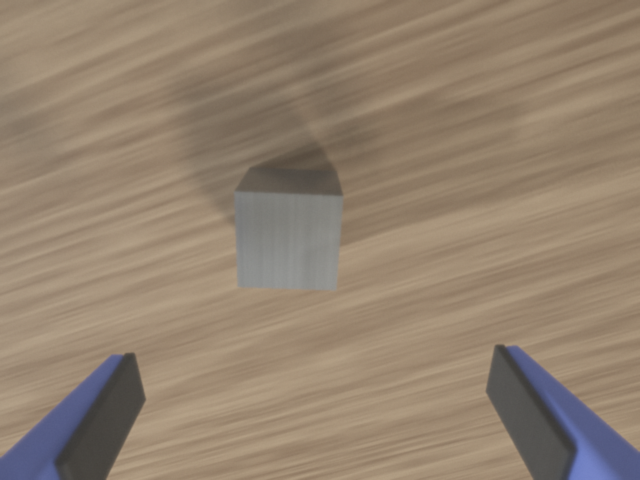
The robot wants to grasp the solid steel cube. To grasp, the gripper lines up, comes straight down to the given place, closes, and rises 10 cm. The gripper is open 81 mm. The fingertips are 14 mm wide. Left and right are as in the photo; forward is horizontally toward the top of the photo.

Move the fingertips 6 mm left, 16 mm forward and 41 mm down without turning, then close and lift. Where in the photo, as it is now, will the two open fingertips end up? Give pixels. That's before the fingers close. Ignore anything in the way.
(166, 243) and (425, 238)

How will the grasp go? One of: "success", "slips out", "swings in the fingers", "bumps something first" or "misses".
success

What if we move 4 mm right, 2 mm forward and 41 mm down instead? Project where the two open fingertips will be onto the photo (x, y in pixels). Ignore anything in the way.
(201, 280) and (449, 275)
